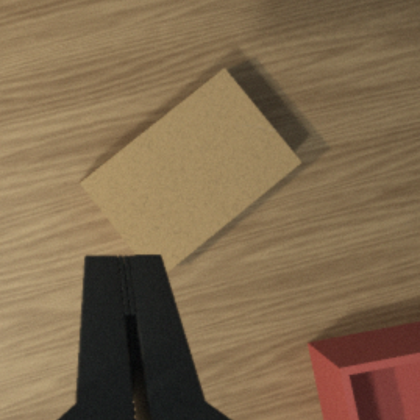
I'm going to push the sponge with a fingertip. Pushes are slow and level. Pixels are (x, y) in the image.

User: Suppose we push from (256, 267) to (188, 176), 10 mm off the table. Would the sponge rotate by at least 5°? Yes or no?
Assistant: No
